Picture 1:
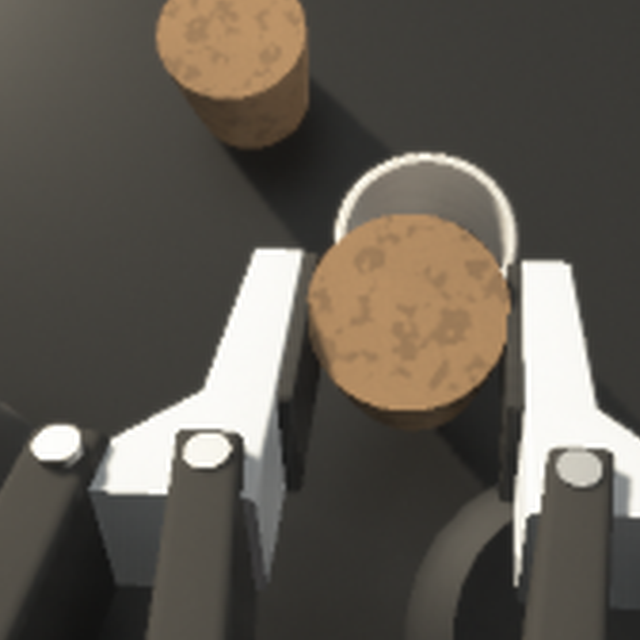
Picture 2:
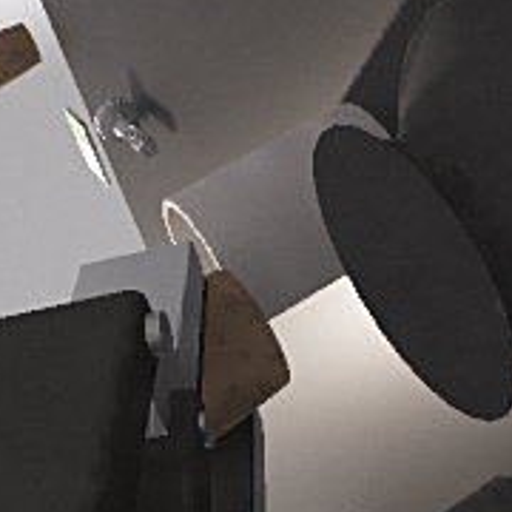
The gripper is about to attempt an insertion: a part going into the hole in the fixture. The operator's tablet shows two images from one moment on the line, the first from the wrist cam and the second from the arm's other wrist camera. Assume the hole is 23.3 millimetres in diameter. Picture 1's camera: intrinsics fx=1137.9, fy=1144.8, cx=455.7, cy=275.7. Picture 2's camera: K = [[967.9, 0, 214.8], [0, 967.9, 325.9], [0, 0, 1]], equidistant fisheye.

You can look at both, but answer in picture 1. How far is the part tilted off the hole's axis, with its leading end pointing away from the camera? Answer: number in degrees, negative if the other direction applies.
0
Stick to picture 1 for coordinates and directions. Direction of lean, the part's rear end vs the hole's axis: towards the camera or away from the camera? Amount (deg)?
0°
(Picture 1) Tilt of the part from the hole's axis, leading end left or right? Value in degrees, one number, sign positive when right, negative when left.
0
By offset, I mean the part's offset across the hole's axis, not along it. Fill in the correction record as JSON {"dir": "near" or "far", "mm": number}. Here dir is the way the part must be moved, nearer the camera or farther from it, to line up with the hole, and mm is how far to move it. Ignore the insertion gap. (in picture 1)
{"dir": "far", "mm": 17.4}
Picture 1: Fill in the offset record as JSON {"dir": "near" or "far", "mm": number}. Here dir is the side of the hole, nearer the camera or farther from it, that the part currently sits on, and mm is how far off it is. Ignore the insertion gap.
{"dir": "near", "mm": 17.4}
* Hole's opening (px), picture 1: (426, 236)
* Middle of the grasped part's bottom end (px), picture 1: (412, 356)
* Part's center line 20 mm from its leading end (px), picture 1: (409, 316)
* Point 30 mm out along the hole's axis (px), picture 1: (424, 148)
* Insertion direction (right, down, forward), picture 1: [-0.02, 0.31, 0.95]
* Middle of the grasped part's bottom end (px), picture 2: (253, 326)
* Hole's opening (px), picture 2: (202, 268)
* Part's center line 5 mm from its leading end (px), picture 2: (225, 343)
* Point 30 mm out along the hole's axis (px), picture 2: (42, 361)
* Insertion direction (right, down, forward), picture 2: [0.85, -0.50, 0.18]
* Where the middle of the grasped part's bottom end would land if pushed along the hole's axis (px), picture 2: (254, 325)
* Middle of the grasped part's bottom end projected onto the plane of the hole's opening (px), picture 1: (412, 357)
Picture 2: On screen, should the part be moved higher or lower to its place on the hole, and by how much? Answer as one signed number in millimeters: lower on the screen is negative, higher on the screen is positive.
+11.9 mm
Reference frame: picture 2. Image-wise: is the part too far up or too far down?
Too far down
